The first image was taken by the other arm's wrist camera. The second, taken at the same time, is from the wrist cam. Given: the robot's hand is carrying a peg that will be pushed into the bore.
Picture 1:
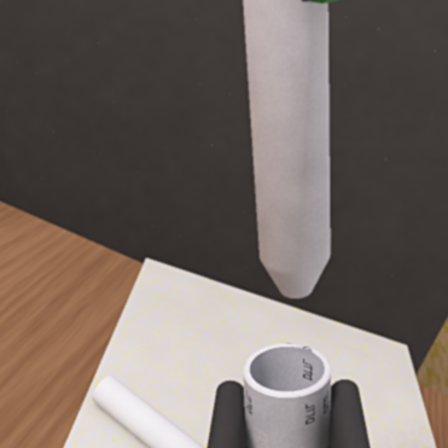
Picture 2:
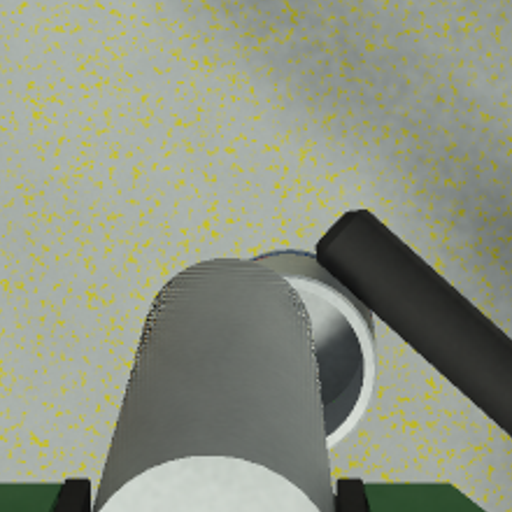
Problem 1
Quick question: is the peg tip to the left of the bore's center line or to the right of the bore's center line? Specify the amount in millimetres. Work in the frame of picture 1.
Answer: right, 2.6 mm

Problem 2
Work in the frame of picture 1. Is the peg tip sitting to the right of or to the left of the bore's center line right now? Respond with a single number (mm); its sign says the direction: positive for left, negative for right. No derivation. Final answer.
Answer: -2.6

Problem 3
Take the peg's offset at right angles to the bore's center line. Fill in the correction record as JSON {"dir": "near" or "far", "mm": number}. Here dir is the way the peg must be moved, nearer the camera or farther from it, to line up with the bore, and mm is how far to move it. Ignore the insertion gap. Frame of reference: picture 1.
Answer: {"dir": "near", "mm": 9.4}

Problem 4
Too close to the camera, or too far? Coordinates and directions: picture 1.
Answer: Too far.

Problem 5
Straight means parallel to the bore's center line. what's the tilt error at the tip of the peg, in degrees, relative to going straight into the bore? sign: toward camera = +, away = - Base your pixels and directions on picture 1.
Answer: -5°

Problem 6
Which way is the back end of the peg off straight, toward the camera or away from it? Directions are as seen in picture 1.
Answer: Toward the camera, by 5°.

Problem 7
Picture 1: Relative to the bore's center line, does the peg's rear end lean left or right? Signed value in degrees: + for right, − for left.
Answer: -1
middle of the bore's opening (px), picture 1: (287, 368)
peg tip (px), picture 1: (296, 289)
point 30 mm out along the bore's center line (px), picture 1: (285, 266)
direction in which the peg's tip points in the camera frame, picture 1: [0.05, 0.89, 0.46]
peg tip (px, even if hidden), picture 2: (229, 321)
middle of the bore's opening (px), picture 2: (281, 369)
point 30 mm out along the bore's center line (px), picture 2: (272, 414)
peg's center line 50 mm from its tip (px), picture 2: (220, 439)
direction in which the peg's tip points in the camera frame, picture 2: [0.00, -0.18, 0.98]
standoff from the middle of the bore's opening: 18.2 mm
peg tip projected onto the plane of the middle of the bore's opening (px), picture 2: (238, 300)
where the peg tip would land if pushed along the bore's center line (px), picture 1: (296, 347)

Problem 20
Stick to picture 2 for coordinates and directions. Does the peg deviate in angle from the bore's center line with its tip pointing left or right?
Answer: left

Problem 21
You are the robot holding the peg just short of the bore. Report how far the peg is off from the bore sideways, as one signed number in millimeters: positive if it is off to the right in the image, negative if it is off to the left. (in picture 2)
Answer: -5.2 mm
